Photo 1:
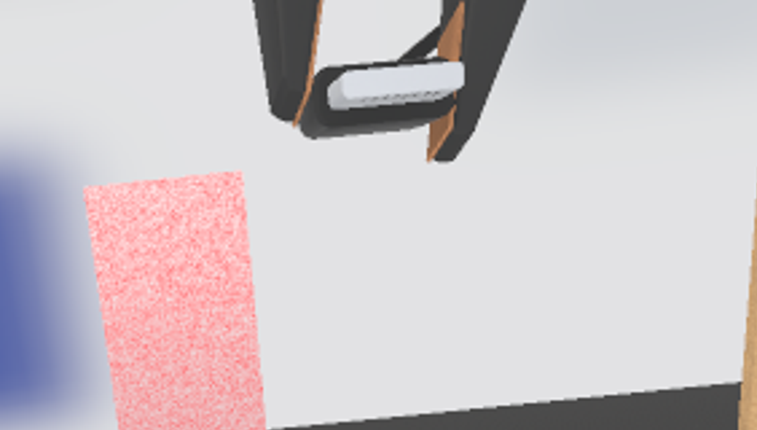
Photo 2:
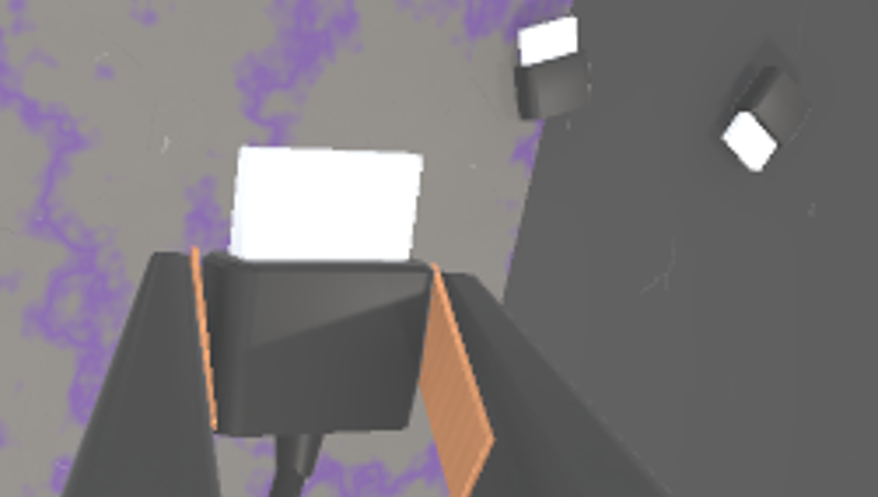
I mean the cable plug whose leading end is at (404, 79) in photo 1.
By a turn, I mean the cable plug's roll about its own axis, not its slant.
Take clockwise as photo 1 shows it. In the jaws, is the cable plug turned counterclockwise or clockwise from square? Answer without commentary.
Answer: Counterclockwise
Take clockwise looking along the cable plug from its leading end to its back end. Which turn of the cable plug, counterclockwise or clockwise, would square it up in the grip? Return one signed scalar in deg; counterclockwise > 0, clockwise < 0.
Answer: -18
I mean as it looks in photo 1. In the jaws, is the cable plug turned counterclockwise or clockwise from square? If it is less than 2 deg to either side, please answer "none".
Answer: Counterclockwise
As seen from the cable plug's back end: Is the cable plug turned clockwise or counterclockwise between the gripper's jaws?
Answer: Clockwise
